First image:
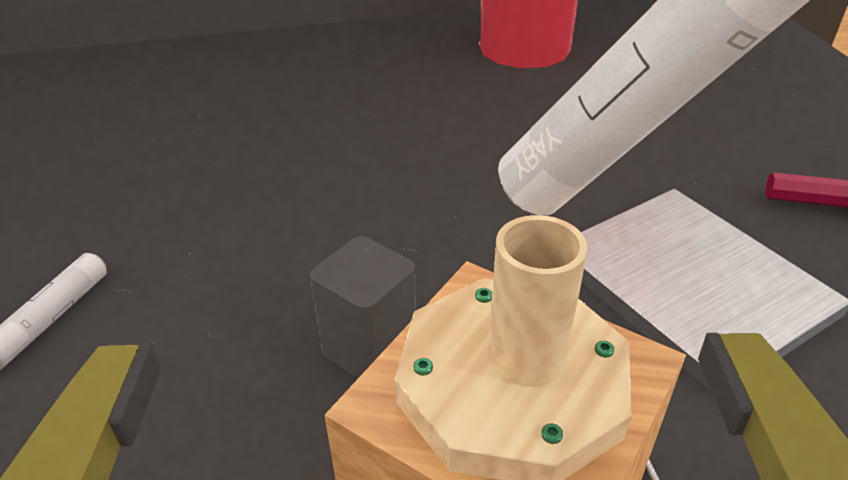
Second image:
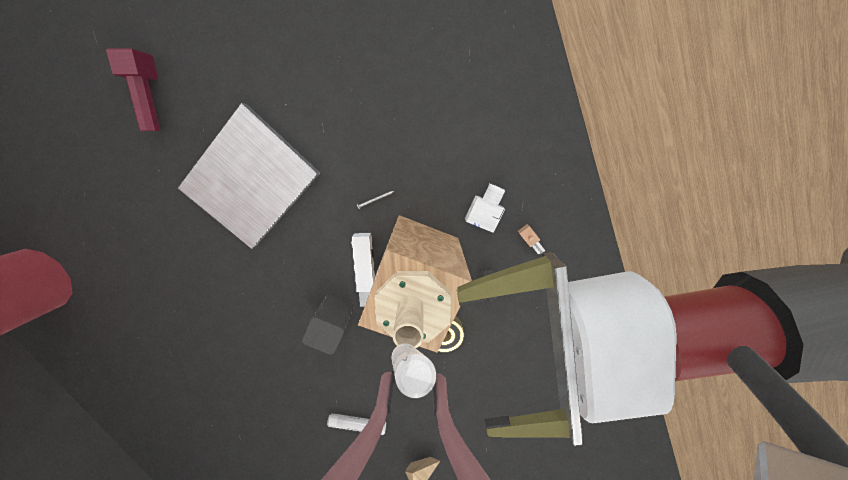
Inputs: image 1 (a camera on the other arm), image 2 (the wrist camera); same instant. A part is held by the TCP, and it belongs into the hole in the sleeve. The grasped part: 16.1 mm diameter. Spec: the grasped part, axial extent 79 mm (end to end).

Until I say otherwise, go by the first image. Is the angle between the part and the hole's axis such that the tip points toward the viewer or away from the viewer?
away
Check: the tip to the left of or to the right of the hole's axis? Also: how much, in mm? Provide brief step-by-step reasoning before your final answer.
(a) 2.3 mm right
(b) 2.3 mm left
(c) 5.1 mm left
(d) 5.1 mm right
Tip at (524, 188), hole at (541, 243)
Gap along the axis ≈ 13.3 mm
Pushed straight in, it lands at (519, 236)
Its miss has a component of 22.9 px to the left
Scale that way ≈ 4.48 px/mm
Offset = 22.9 / 4.48 = 5.1 mm
So: c
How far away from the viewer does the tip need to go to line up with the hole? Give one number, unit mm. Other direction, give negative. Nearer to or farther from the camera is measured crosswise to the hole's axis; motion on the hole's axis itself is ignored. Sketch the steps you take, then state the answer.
The first image: tip at (524, 188), hole at (541, 243)
The second image: tip at (404, 356), hole at (407, 336)
Let g be the gap along the axis, d the offset away from the first image's camera, and s the offset to the right in the first image
s ≈ -5.1 mm
In the first image it looks 11.2 mm out along the axis: 0.77 g + 0.64 d + 0.01 s = 11.2
In the second image it looks -1.1 mm across the axis (right is positive): -0.99 d - 0.11 s = -1.1
Solving: g = 13.2 mm, d = 1.7 mm
So: -1.7
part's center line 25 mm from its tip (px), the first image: (603, 116)
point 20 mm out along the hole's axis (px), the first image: (551, 169)
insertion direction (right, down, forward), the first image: [0.02, 0.76, 0.65]
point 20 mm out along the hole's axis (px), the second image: (406, 356)
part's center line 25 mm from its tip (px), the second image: (407, 361)
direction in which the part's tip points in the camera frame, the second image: [-0.10, 0.25, 0.96]
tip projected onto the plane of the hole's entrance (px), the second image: (405, 343)
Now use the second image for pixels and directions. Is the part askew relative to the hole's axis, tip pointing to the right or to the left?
left
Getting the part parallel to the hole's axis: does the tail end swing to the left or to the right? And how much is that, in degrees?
4 deg left
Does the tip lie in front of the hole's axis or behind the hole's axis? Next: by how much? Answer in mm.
5.3 mm behind
